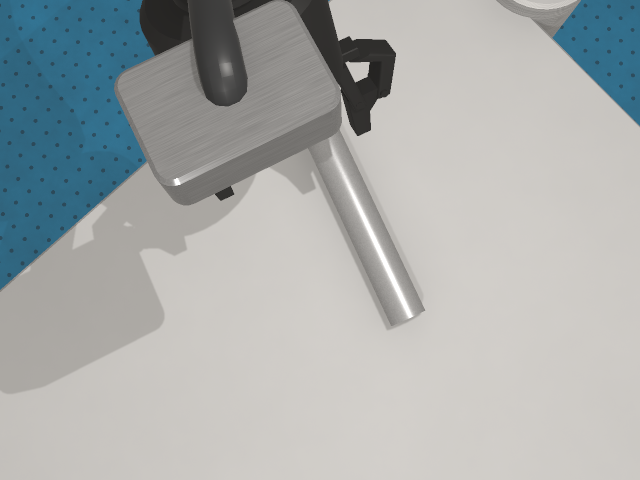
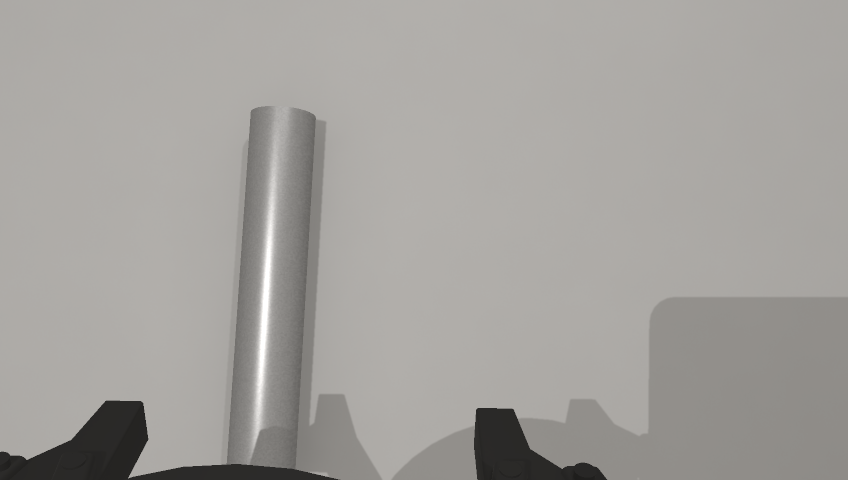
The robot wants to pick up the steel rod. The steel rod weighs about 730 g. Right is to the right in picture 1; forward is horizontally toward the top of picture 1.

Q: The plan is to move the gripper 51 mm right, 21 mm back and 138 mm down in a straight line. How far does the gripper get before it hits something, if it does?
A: All the way
